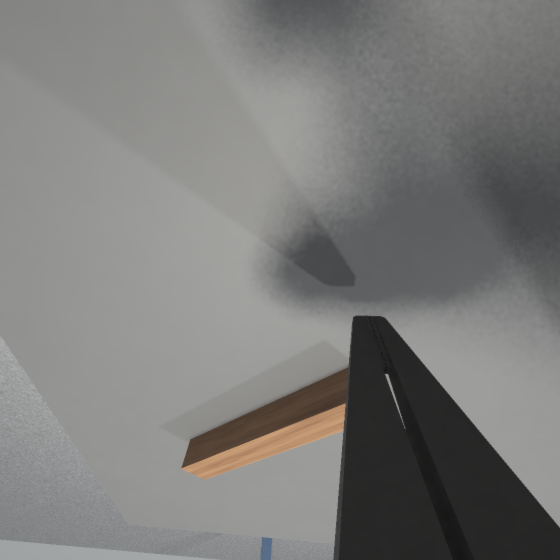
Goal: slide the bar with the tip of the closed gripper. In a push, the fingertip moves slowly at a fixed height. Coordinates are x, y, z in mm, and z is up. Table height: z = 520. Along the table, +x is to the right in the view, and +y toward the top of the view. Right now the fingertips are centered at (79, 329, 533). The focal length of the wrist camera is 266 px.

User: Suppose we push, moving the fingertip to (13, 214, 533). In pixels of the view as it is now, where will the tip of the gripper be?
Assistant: (249, 433)

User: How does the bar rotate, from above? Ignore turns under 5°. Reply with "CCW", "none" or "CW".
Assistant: none
